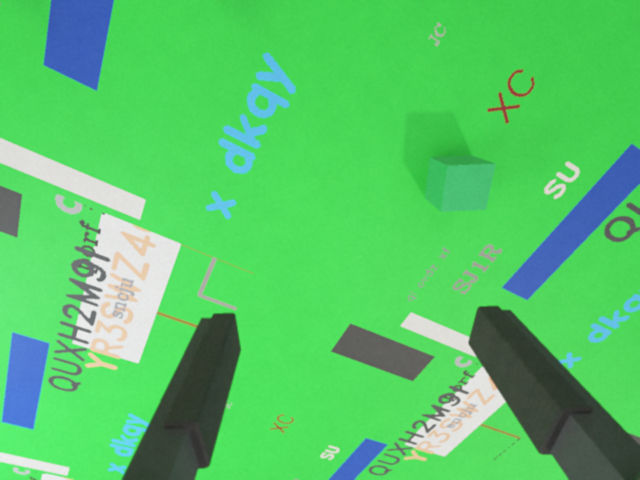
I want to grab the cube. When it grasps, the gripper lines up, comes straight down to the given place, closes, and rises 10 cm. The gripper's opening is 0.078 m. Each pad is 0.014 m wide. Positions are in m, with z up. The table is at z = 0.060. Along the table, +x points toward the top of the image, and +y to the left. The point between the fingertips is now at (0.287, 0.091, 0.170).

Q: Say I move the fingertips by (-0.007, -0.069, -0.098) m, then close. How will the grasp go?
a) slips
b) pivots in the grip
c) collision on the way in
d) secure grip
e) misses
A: e

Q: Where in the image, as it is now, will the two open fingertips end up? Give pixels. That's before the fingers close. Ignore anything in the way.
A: (381, 231) and (500, 228)

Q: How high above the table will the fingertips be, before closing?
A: 0.013 m

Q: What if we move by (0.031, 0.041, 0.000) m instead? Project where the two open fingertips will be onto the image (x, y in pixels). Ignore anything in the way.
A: (80, 250) and (355, 245)

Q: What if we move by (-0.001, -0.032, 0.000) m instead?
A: (335, 331) and (563, 324)

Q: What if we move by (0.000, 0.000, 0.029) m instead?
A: (213, 416) and (529, 405)

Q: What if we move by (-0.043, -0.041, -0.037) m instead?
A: (346, 344) and (497, 340)

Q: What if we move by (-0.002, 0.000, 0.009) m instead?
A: (233, 356) and (483, 349)

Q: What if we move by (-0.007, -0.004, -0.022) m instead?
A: (261, 308) and (451, 303)

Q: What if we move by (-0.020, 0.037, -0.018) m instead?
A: (162, 341) and (352, 336)
